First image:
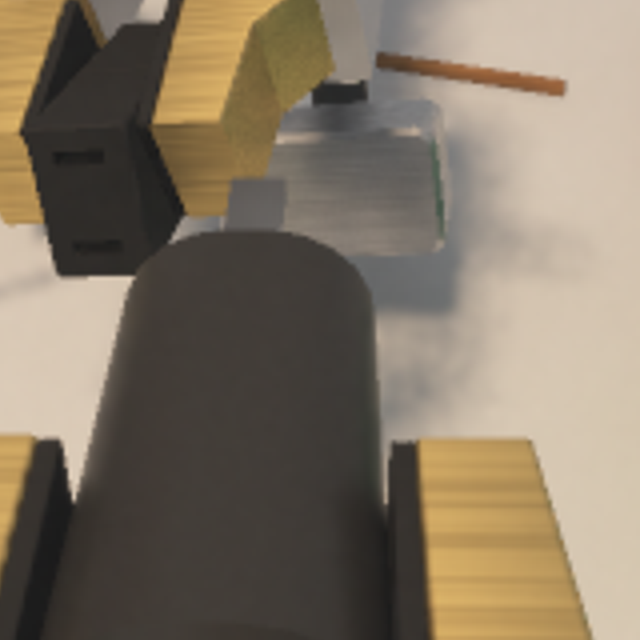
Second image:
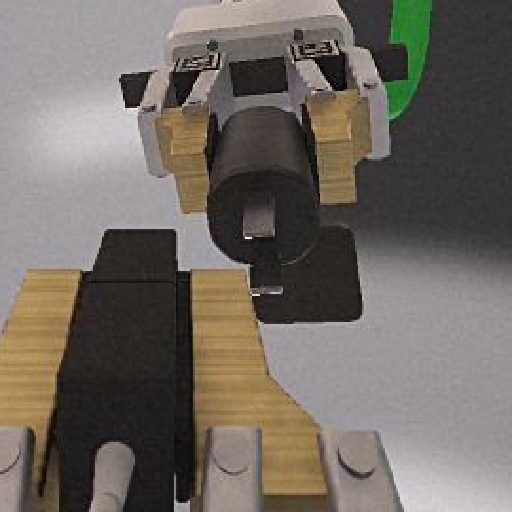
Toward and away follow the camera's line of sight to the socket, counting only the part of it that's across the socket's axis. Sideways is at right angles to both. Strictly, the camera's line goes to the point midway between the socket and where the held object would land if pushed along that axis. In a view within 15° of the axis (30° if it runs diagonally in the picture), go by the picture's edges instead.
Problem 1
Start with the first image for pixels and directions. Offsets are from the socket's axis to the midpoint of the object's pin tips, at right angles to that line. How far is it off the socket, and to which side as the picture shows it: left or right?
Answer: 19.7 mm to the right
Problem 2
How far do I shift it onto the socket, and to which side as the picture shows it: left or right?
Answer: 19.7 mm to the left
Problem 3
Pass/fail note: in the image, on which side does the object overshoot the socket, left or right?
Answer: Right
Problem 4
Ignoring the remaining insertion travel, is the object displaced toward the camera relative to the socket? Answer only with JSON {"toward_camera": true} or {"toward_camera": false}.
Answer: {"toward_camera": true}
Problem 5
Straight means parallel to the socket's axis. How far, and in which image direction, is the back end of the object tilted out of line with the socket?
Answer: 10° to the right
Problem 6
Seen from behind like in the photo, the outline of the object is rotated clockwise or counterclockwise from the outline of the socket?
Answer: clockwise
